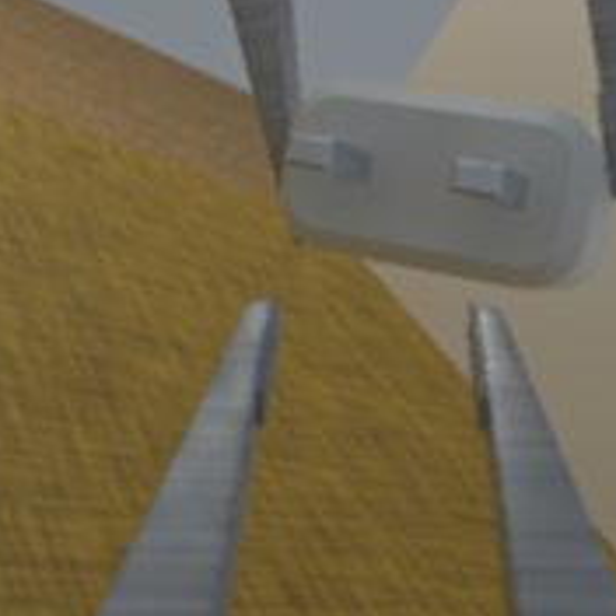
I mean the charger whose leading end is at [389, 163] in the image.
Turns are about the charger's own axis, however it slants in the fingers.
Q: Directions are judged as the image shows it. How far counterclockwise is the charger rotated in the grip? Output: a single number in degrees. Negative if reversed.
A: -18
